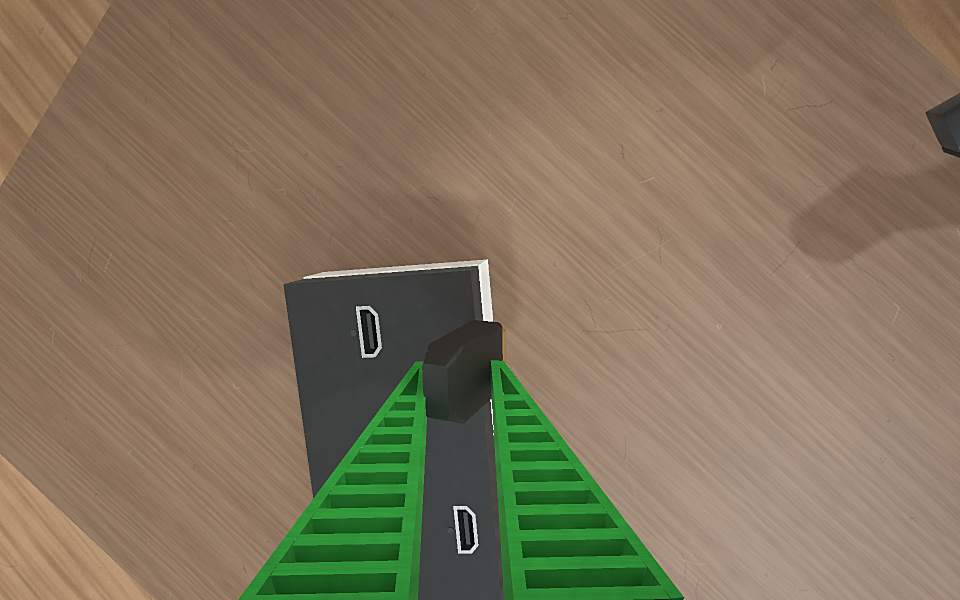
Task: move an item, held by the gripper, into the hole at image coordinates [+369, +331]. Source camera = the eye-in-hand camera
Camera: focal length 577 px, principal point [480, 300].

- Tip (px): [499, 346]
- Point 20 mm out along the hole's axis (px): [344, 346]
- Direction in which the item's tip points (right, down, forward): [0.41, -0.20, 0.89]

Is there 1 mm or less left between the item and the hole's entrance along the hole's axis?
No
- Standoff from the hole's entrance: 7.2 mm
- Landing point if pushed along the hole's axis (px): [502, 340]
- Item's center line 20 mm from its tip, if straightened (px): [489, 364]

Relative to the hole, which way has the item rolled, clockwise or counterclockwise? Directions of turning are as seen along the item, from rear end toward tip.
Clockwise

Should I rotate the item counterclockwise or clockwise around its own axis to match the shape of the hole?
Counterclockwise

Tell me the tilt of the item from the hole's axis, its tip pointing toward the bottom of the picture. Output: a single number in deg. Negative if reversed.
-3

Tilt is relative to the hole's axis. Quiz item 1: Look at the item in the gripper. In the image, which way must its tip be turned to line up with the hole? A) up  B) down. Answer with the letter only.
B

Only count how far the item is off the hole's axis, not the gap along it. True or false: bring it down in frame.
False

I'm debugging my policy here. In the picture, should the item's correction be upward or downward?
Upward

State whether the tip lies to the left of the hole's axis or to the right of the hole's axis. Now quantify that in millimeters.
42.0 mm right

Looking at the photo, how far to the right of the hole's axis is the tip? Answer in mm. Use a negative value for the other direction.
42.0

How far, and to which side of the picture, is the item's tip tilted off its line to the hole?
14° to the right

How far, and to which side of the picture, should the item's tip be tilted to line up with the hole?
14° to the left
